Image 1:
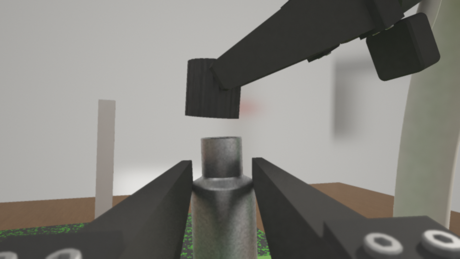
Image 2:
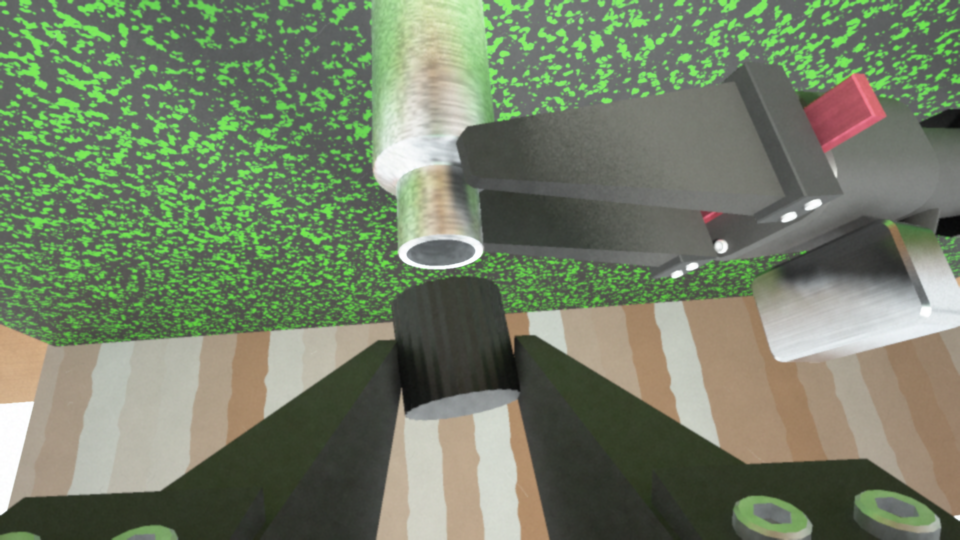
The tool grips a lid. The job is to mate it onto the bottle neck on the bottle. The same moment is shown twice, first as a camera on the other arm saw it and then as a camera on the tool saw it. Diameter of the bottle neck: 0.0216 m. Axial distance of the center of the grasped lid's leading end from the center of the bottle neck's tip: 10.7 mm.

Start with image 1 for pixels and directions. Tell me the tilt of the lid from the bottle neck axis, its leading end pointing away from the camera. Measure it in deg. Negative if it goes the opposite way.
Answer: 5
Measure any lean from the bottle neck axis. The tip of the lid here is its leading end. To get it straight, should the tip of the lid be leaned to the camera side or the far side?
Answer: Lean it 5° to the camera side.
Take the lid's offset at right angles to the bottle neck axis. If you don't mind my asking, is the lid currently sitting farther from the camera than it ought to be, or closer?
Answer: closer
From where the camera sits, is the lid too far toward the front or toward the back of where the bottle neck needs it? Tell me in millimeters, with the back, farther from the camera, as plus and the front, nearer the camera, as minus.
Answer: -1.9 mm
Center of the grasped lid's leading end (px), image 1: (212, 116)
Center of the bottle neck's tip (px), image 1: (221, 137)
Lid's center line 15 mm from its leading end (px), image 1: (213, 87)
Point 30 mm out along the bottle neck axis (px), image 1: (219, 79)
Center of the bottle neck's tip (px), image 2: (441, 253)
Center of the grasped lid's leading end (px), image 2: (445, 299)
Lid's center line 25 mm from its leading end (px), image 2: (462, 397)
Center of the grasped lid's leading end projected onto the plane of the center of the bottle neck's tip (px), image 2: (443, 260)
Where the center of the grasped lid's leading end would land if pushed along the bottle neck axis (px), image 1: (212, 137)
